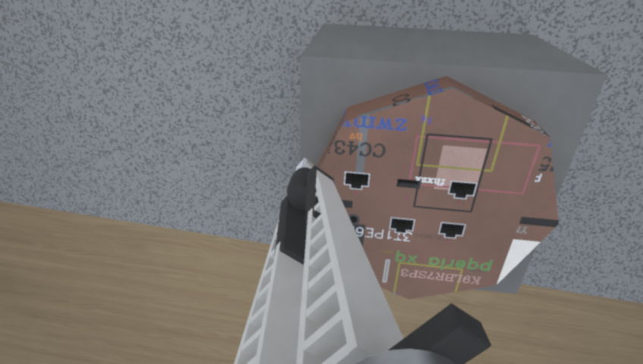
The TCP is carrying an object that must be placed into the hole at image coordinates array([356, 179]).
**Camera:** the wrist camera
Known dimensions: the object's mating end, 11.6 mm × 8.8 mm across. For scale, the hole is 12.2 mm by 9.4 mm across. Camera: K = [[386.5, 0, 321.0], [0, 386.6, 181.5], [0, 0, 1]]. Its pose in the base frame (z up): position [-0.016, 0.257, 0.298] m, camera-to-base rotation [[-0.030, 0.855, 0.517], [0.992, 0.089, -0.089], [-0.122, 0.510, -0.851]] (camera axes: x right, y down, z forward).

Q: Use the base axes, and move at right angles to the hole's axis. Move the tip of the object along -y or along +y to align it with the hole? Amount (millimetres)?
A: +y, 25.0 mm

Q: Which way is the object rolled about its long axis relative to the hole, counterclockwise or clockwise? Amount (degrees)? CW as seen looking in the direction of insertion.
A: clockwise, 37°

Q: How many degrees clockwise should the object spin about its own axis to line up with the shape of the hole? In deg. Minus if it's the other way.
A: -37

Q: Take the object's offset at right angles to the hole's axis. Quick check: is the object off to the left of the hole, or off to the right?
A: It's off to the left.

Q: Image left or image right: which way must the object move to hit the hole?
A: Image right

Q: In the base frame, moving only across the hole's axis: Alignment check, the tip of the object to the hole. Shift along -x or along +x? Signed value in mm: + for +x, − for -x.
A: 4.7

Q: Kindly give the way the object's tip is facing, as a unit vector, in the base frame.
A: [0.10, -0.04, -0.99]

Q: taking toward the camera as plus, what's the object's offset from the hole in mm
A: +1.7 mm

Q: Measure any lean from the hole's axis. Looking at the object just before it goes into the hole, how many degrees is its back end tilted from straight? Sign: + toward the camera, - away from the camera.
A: +6°

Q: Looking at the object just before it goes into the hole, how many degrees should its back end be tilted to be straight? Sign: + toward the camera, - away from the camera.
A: -6°
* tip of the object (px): (309, 168)
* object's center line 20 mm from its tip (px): (304, 185)
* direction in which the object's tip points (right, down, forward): [0.08, -0.43, 0.90]
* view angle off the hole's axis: 30°
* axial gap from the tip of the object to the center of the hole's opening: 1.6 mm
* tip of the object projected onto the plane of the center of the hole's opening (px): (309, 167)
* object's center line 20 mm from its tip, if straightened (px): (303, 188)
